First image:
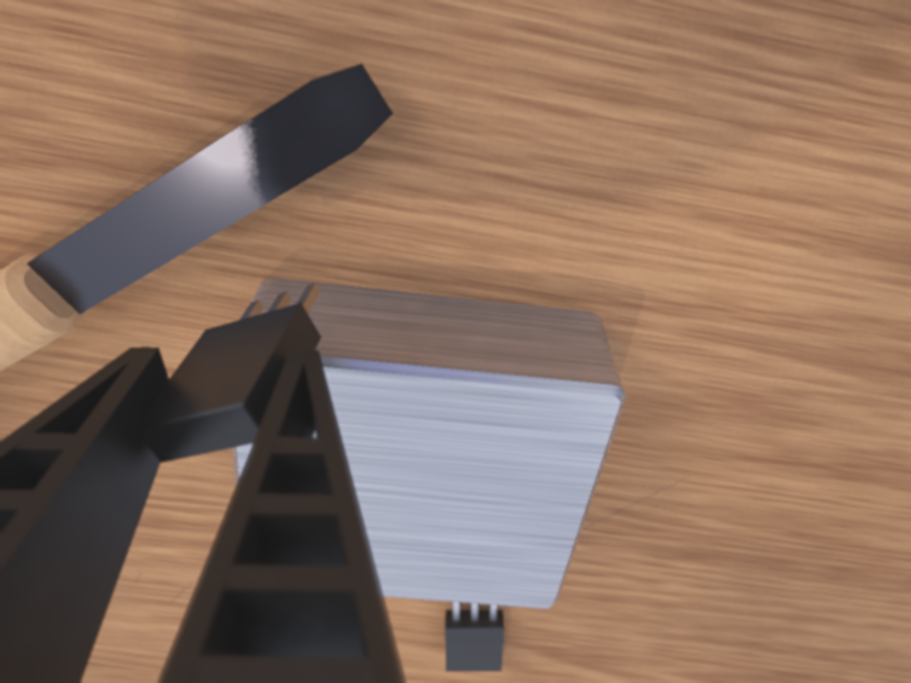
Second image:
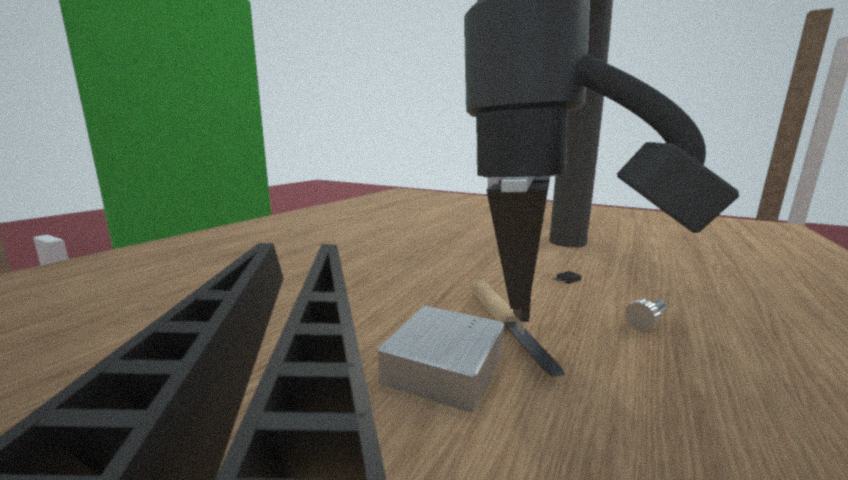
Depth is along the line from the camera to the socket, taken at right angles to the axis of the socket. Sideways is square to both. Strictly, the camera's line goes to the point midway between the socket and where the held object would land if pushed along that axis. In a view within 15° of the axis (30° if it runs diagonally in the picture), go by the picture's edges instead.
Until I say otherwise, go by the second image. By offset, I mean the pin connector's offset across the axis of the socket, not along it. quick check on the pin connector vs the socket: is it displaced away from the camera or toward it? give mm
toward the camera, 6.0 mm
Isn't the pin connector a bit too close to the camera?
Yes
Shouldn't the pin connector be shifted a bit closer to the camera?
No
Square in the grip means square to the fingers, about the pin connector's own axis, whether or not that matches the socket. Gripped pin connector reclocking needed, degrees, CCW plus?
-22.2°
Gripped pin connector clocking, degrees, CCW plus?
+22.2°
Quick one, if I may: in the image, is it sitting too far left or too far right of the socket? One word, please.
right
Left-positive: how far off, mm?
-32.3 mm
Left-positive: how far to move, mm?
32.3 mm
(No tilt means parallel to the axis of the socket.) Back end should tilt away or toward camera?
toward
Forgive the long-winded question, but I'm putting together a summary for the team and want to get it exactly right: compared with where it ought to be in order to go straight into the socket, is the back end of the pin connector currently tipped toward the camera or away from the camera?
Away
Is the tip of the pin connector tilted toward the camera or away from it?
toward
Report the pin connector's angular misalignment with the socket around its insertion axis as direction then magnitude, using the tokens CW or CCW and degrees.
CCW 28.4
